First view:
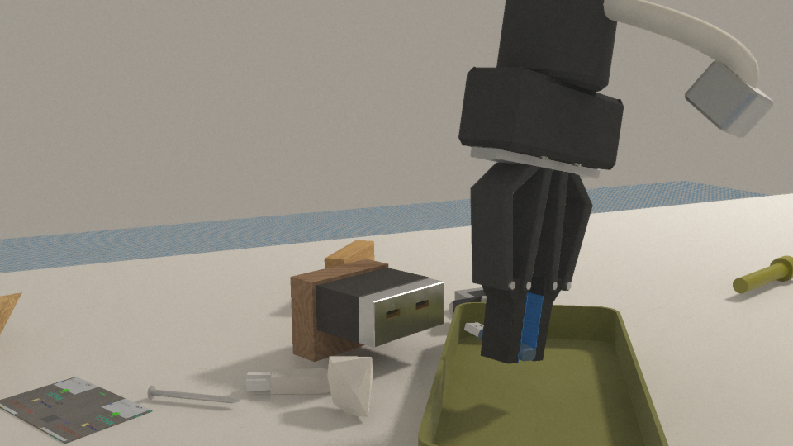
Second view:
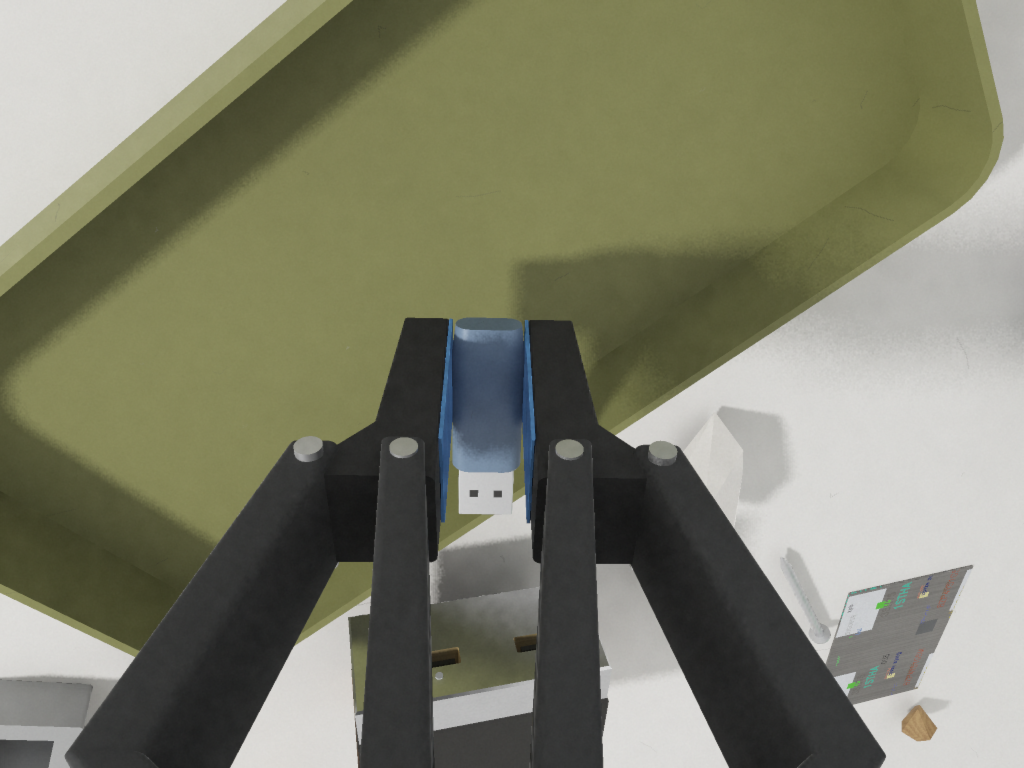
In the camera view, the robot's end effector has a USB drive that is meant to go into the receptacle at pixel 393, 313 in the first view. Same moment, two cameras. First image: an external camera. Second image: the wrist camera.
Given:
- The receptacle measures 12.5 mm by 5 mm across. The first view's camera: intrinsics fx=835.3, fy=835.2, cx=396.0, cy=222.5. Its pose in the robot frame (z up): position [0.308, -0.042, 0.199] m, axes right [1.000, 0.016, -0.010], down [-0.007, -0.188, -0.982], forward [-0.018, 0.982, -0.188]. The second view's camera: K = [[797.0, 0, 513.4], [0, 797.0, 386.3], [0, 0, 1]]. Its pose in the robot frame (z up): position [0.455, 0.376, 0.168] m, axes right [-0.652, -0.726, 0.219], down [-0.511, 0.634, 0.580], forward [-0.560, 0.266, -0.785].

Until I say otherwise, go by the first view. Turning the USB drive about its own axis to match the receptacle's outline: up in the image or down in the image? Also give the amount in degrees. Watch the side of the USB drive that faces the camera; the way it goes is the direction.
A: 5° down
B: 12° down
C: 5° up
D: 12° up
B
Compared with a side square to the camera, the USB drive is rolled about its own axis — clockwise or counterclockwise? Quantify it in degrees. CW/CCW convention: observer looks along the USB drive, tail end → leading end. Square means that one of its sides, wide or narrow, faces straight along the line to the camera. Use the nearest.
counterclockwise, 18°
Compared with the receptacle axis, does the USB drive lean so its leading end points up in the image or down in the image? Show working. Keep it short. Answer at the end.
Leading end at (470, 326)
30 mm back along its center line: (508, 345)
If it were straight, that would be at (510, 336)
The difference has a component of 8.5 px down in the image
At about 1.72 px/mm, that's 8.5 / 1.72 = 4.9 mm
Its tail end leans asin(4.9 / 30) = 9° that way, so its leading end points up in the image
Answer: up
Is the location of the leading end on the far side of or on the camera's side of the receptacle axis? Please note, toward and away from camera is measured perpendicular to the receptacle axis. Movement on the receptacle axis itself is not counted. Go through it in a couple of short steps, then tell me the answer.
The first view: leading end at (470, 326), receptacle at (393, 313)
The second view: leading end at (485, 509), receptacle at (538, 641)
Let g be the gap along the axis, d the offset away from the first view's camera, and s the offset downward in the first view
s ≈ -5.6 mm
In the first view it looks 47.6 mm out along the axis: 0.74 g + 0.68 d = 47.6
In the second view it looks -14.2 mm across the axis (right is positive): -1.0 d + 0.09 s = -14.2
Solving: g = 51.7 mm, d = 13.7 mm
Answer: far side
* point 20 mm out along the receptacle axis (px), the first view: (415, 320)
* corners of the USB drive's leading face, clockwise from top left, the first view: (465, 322), (478, 322), (476, 329), (463, 329)
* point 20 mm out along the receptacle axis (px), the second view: (541, 592)
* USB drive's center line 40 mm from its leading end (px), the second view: (488, 347)
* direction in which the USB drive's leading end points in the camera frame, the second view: [-0.03, 0.89, 0.45]
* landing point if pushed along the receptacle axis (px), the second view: (483, 649)
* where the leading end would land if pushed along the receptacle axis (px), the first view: (409, 309)
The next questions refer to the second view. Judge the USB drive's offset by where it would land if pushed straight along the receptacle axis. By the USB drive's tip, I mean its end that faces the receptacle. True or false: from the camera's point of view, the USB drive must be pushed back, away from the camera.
True
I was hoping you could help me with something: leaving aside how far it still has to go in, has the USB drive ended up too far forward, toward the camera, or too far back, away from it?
forward
